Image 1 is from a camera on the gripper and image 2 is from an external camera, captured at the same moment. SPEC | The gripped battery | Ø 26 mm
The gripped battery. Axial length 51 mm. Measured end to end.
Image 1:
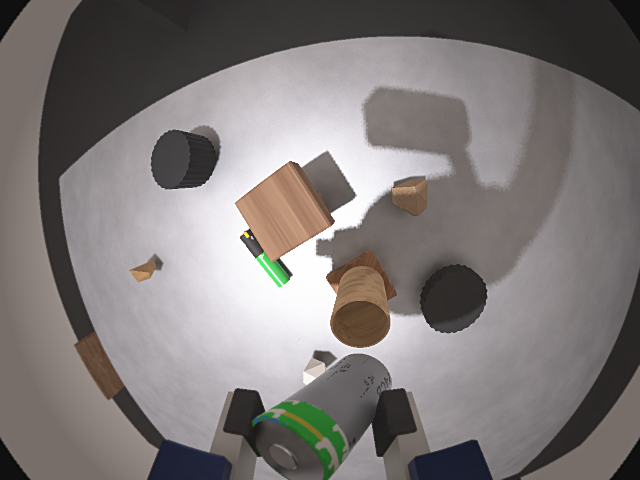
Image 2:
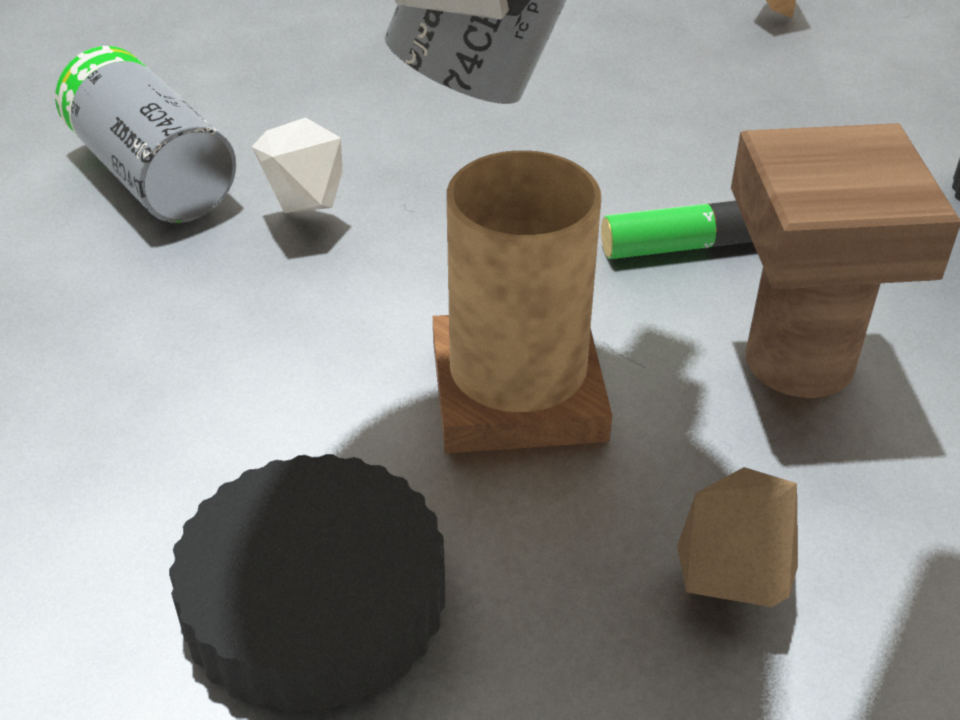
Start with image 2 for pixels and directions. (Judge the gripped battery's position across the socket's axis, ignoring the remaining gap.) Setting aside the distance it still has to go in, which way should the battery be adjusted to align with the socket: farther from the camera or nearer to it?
Nearer
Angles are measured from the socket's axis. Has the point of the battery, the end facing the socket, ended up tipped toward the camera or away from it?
Toward the camera
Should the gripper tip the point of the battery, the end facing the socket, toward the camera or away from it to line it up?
Away from it
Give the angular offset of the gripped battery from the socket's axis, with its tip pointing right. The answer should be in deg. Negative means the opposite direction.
-23.4
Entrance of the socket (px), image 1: (360, 325)
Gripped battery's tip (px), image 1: (362, 380)
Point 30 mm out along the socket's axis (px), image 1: (357, 369)
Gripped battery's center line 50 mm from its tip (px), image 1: (284, 455)
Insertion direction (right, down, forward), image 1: [0.18, -0.22, 0.96]
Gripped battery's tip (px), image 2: (452, 68)
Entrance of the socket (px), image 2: (523, 192)
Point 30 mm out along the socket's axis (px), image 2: (528, 45)
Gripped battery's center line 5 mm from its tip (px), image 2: (464, 42)
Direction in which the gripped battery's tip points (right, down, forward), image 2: [-0.40, 0.80, 0.45]
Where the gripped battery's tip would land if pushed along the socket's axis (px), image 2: (454, 180)
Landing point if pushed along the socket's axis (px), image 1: (363, 346)
